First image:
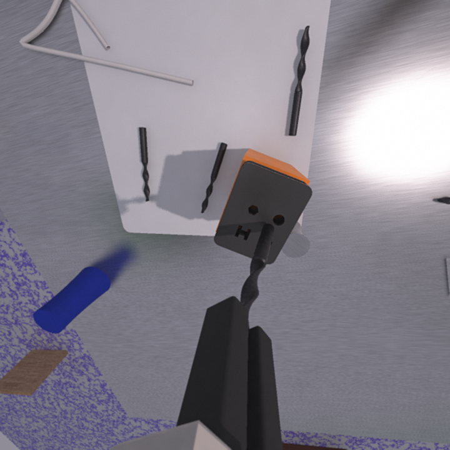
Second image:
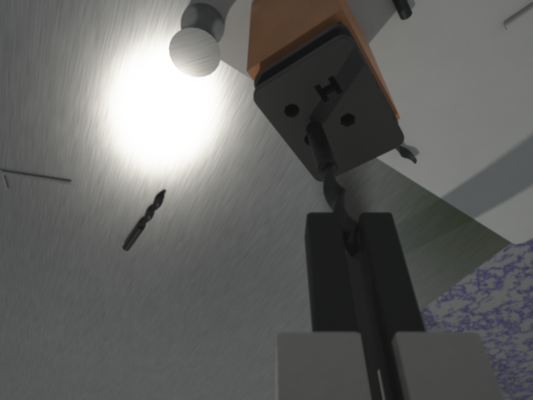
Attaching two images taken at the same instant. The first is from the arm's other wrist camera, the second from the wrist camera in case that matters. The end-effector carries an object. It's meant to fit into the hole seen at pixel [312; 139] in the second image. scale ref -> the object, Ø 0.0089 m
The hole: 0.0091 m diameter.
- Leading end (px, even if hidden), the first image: x=268, y=228
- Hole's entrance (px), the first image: x=278, y=220
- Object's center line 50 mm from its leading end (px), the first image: x=257, y=268
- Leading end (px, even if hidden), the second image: x=314, y=128
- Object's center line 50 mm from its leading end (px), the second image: x=329, y=174
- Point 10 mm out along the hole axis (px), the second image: x=314, y=150
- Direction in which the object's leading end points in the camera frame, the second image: [-0.03, -0.54, 0.84]
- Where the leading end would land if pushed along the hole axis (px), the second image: x=313, y=124
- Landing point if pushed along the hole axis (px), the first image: x=268, y=226
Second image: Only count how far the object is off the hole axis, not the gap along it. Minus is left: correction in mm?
-1.7 mm
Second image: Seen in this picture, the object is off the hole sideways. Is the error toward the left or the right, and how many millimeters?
Toward the right, 1.7 mm
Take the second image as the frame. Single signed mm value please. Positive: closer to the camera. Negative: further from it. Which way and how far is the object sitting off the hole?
9.2
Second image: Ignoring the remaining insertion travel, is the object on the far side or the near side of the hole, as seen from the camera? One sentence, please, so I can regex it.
It is on the near side.
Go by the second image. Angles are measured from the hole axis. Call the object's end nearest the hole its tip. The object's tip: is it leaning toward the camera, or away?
away
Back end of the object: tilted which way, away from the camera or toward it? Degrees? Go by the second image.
Toward the camera, 10.2°
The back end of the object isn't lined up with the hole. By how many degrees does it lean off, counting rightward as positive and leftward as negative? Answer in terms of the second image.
+3.9°
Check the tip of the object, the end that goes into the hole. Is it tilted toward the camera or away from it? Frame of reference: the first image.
Toward the camera
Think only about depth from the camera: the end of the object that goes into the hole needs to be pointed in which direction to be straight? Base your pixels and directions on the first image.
Away from the camera
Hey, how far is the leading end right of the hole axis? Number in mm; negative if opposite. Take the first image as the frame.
-8.7
